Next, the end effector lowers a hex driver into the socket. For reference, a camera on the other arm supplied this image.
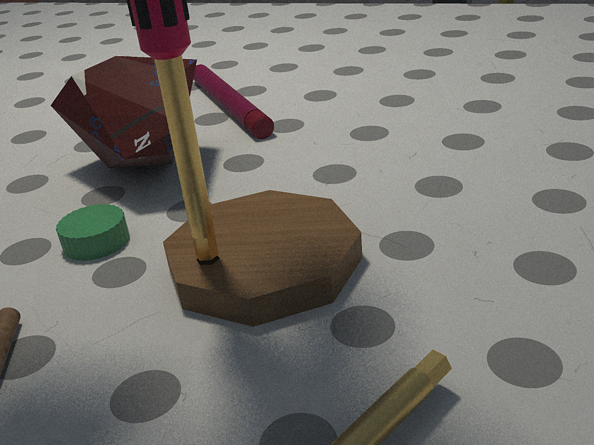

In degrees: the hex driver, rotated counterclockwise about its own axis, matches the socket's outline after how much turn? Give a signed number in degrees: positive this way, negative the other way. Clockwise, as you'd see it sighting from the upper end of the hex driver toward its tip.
0
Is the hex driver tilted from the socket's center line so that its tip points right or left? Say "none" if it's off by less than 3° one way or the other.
none
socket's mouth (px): (208, 258)
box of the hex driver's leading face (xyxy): [198, 250, 216, 260]
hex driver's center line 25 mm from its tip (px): (195, 195)
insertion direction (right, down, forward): [0.09, 0.86, 0.51]
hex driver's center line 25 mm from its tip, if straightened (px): (195, 195)
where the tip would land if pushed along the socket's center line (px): (208, 258)
